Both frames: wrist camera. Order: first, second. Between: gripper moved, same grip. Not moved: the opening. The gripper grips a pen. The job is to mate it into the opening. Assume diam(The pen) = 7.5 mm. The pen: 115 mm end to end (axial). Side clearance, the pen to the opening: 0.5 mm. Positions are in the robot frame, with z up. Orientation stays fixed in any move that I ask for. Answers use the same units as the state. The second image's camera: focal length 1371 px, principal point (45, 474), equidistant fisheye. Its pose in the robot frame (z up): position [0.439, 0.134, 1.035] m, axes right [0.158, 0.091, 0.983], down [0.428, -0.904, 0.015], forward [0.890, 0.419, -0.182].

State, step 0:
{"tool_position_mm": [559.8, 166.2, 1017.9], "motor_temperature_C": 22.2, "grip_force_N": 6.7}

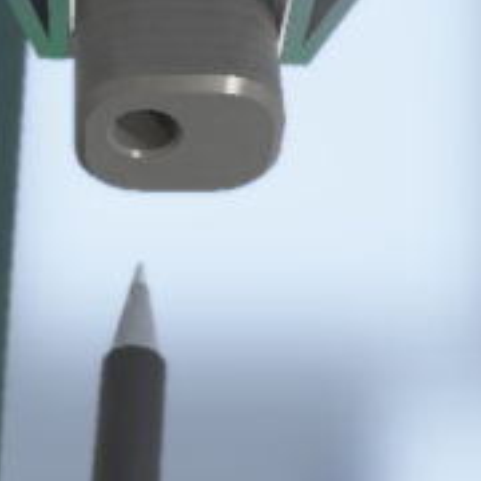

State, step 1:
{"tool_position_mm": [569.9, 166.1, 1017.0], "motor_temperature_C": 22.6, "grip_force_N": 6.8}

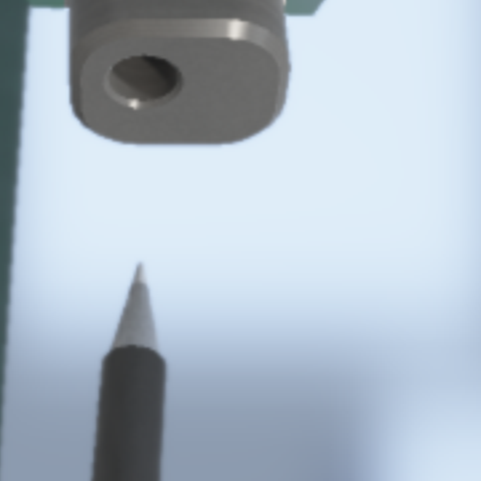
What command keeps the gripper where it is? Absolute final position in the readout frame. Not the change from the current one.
[569.9, 166.1, 1017.0]
